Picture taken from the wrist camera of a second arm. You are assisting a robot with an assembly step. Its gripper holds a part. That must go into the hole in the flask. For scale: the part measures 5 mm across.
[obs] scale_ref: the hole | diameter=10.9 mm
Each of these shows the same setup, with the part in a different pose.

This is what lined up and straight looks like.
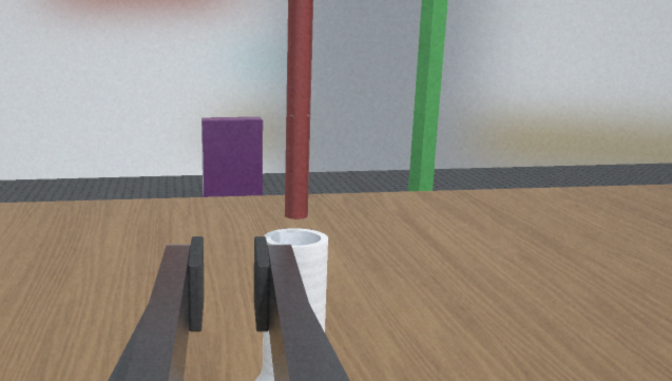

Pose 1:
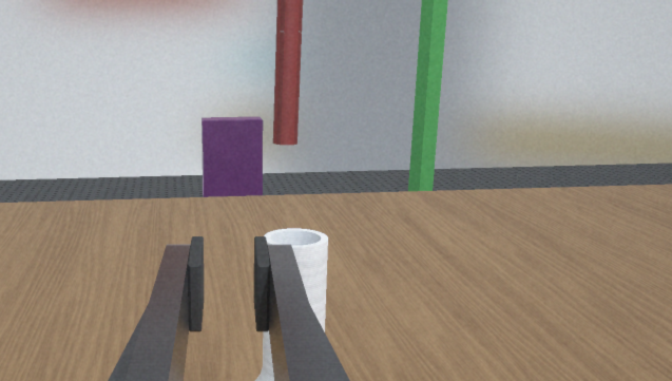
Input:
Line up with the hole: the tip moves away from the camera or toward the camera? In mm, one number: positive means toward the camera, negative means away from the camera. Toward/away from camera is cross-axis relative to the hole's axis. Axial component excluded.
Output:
-4.2

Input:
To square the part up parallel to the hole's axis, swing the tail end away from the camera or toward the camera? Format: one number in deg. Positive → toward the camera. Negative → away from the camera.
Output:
2

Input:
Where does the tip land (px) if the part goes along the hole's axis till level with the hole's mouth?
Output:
(283, 243)

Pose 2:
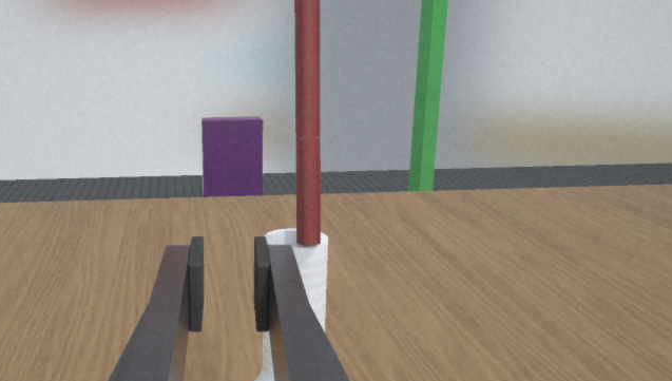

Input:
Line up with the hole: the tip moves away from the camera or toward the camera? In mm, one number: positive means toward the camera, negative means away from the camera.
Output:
-6.1

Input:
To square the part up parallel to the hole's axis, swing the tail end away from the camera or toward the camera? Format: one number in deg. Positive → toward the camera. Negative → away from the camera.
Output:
8

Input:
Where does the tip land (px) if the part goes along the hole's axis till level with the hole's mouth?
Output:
(308, 246)

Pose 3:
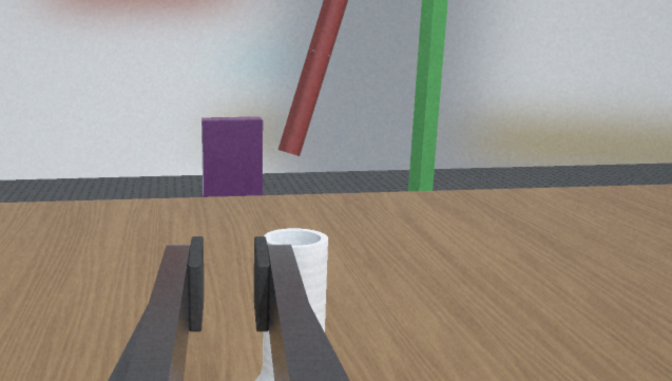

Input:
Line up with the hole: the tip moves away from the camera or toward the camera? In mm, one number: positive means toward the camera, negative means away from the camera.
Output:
4.5

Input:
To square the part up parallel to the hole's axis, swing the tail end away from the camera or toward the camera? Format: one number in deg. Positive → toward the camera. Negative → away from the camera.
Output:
10

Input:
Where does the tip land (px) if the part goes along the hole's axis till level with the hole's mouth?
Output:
(287, 231)

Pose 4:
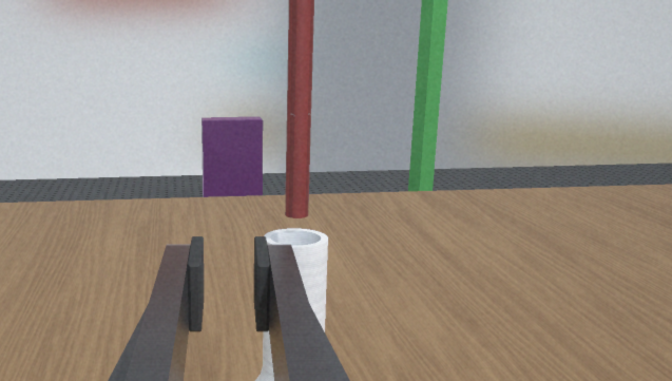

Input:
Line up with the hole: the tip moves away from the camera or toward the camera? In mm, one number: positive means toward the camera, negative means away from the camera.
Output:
-0.7

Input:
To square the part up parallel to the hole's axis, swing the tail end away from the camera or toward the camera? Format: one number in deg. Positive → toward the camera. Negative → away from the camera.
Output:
-1

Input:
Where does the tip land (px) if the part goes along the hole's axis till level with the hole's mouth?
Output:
(296, 238)

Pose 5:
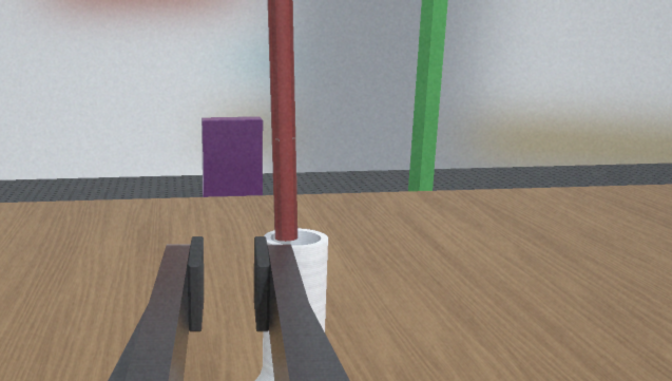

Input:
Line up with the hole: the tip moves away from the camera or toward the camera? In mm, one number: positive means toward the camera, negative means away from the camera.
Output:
-1.2

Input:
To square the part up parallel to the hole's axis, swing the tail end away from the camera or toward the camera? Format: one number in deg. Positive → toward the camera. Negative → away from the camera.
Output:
0

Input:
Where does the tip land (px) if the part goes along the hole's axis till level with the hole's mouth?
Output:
(286, 239)

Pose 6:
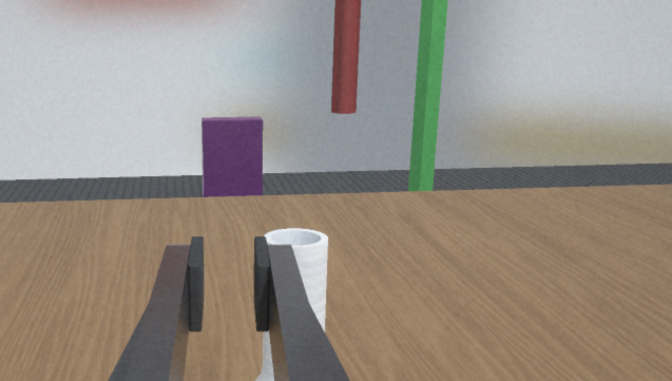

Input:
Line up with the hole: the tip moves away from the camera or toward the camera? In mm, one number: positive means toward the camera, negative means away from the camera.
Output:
-3.2

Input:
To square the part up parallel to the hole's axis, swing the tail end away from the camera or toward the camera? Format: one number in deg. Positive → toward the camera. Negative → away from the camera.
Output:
0

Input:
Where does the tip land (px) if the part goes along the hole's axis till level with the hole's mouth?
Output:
(338, 243)
